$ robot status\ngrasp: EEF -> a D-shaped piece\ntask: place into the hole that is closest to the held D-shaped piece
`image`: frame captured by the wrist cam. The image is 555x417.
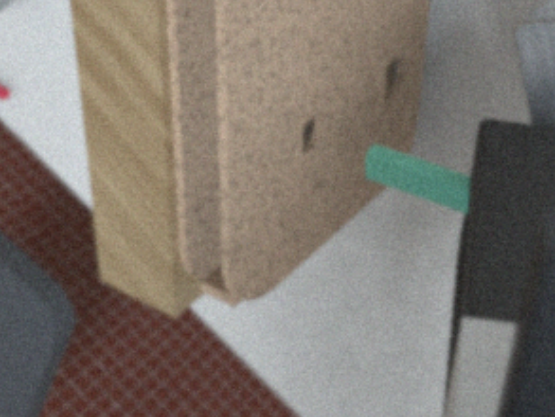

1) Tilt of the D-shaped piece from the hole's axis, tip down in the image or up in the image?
down
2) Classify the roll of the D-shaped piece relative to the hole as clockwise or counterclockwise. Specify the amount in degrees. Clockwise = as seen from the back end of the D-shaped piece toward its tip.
0.0 deg
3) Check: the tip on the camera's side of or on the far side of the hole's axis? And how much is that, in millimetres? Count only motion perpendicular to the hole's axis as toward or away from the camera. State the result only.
camera's side, 0.7 mm
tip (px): (371, 161)
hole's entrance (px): (310, 135)
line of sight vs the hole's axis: 60.4 deg
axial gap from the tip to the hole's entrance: 16.4 mm
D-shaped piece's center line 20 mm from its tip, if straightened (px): (452, 193)
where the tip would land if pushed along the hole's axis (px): (308, 136)
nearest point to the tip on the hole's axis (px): (373, 159)
